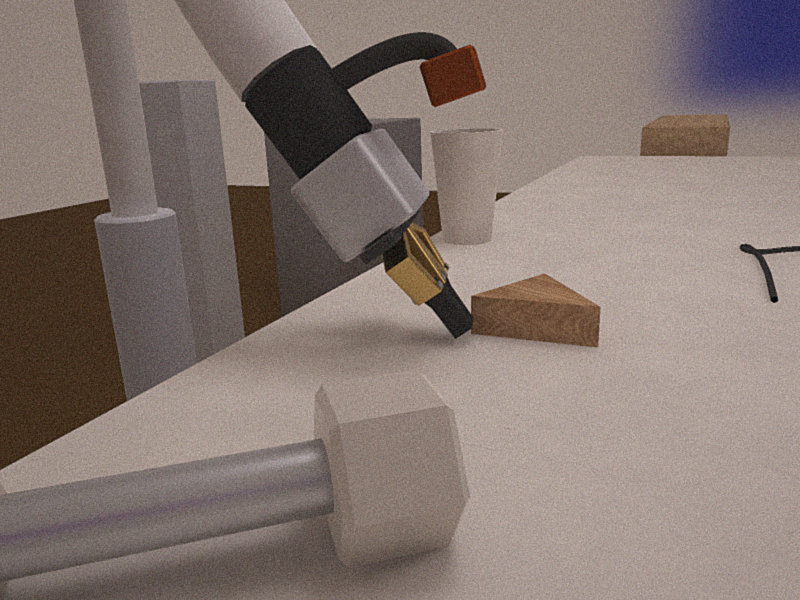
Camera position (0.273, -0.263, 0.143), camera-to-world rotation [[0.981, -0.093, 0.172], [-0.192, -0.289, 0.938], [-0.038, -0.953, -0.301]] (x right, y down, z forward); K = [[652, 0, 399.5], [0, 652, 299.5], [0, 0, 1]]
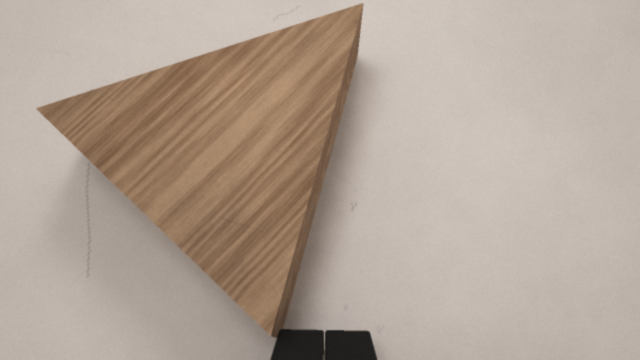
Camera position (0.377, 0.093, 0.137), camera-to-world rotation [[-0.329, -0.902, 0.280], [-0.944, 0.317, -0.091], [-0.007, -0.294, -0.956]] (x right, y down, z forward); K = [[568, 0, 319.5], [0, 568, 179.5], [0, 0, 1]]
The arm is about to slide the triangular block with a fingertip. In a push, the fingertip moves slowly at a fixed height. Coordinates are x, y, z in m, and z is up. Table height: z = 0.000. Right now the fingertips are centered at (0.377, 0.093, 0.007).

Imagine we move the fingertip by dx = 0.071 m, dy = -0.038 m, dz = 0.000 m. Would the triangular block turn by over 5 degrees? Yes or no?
No
